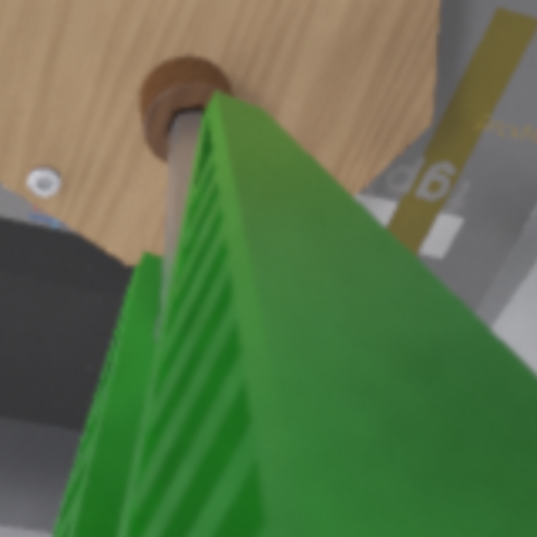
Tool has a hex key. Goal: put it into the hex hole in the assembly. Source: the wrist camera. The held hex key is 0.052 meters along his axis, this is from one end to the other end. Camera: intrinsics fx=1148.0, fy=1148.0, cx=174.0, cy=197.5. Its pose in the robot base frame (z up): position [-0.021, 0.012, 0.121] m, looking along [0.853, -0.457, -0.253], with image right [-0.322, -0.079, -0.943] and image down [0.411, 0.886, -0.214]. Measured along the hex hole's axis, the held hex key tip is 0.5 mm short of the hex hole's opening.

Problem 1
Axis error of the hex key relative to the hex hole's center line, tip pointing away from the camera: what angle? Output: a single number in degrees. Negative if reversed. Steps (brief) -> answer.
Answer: If it were straight, the hex key would be seen about 30° from end-on
It's seen about 27° from end-on
Its rear end leans 30 - 27 = 3° closer to the camera, so its tip points farther from the camera
So: +3

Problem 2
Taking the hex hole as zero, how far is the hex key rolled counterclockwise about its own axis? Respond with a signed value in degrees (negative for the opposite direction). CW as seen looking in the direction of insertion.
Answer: -3

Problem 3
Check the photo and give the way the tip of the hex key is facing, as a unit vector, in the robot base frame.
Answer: [0.52, -0.85, -0.13]

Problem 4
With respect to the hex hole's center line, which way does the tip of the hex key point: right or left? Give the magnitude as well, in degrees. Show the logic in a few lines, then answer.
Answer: Tip at (192, 129)
10 mm back along its center line: (192, 160)
If it were straight, that would be at (200, 162)
The difference has a component of 7.5 px left
At about 6.77 px/mm, that's 7.5 / 6.77 = 1.1 mm
Its rear end leans asin(1.1 / 10) = 6° that way, so its tip points right
So: Right, 6 degrees

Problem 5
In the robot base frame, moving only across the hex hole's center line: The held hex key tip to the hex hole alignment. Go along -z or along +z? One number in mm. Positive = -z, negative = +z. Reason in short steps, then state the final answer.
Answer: Move right ≈ 0.0 mm, along [-0.43, -0.27, -0.86]
Move farther from the camera ≈ 0.0 mm, along [0.73, 0.45, -0.51]
z: 0.0 × -0.86 + 0.0 × -0.51 = 0.0 mm
So: 0.0

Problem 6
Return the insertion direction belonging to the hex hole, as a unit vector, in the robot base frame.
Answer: [0.52, -0.85, 0.00]

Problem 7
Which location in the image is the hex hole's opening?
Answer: (192, 127)

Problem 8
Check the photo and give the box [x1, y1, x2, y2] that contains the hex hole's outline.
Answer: [170, 107, 214, 147]

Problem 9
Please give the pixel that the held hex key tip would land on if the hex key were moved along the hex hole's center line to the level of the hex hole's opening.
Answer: (192, 127)

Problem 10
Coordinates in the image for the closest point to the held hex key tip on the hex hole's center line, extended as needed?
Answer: (192, 129)
